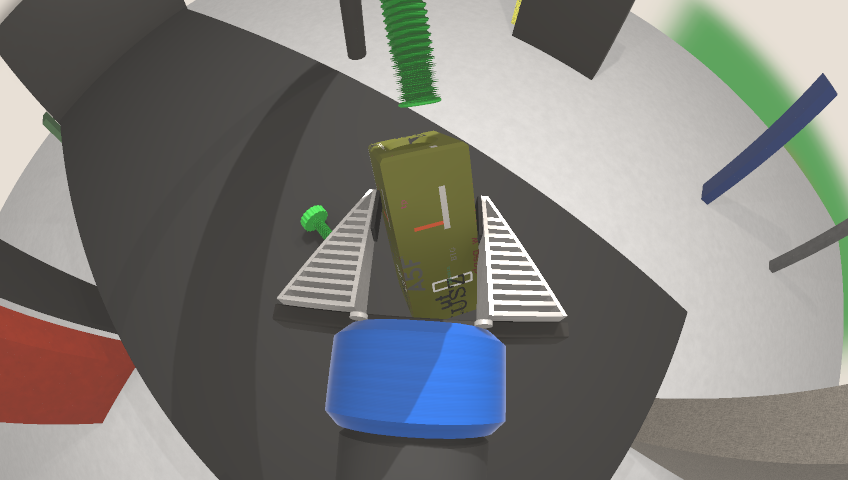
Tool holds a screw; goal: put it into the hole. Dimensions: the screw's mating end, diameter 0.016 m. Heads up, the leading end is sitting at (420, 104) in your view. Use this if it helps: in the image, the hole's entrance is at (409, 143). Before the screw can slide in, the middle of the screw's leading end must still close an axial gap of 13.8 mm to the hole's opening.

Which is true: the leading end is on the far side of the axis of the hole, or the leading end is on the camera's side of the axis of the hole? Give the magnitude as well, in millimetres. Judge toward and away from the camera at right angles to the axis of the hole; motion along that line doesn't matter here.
1 mm to the camera's side
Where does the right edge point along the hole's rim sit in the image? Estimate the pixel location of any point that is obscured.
(432, 139)
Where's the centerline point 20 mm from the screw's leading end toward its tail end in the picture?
(411, 49)
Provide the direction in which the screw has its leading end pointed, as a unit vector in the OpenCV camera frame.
[0.15, 0.87, 0.47]
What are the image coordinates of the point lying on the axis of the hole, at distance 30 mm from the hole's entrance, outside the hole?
(395, 63)
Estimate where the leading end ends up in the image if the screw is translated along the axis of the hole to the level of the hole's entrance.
(426, 141)
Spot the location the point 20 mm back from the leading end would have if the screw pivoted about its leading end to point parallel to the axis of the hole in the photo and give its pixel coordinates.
(411, 49)
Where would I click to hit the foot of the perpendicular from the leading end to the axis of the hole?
(403, 106)
